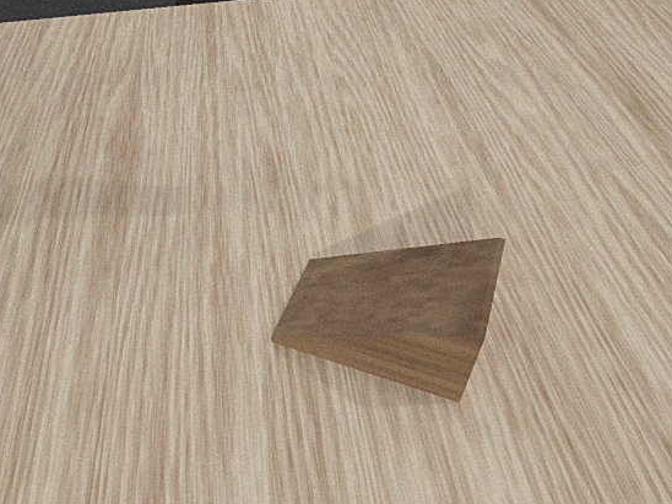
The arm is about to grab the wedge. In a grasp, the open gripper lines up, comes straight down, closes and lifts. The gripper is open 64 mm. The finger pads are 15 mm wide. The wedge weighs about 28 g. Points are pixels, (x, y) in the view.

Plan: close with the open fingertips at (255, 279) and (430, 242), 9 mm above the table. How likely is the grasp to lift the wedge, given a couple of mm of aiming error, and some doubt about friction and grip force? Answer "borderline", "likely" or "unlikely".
unlikely
